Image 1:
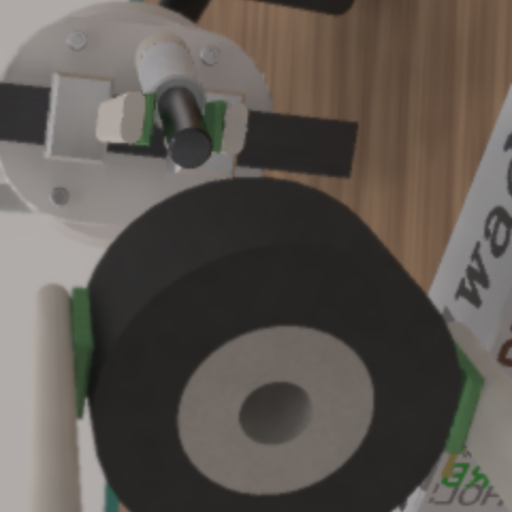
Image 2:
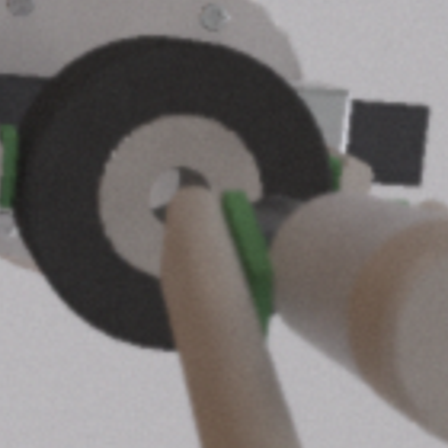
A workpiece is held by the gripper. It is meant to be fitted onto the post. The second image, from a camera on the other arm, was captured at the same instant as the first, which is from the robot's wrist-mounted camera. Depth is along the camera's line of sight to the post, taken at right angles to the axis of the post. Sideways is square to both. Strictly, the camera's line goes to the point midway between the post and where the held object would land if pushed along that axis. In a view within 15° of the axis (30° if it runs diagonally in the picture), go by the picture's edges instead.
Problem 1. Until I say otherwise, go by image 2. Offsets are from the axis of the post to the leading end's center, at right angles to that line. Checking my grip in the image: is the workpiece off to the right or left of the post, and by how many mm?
Right, 1.0 mm
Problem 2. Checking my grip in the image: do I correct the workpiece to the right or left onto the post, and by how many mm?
Left, 1.0 mm
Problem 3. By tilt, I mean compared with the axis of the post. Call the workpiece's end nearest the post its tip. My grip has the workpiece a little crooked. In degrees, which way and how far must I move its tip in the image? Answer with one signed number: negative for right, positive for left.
3°
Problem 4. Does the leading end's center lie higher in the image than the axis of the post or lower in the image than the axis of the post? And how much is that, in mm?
lower, 0.9 mm
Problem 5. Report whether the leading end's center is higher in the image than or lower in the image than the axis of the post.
lower
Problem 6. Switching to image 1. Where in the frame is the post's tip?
[191, 149]
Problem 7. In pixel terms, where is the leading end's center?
[235, 325]
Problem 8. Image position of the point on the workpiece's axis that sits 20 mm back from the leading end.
[273, 409]
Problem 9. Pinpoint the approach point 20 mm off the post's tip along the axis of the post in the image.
[205, 193]
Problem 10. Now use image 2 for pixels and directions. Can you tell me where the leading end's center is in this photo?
[181, 198]
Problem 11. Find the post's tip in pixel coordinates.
[273, 237]
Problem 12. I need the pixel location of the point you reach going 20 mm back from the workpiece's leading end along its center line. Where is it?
[152, 180]
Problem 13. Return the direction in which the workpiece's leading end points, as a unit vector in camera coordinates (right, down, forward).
[0.09, 0.14, -0.99]
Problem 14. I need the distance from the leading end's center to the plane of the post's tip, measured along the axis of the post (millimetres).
61.1 mm
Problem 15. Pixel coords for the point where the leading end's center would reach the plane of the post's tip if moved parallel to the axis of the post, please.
[285, 248]
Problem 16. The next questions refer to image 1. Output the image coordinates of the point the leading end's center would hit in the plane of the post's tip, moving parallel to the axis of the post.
[184, 153]
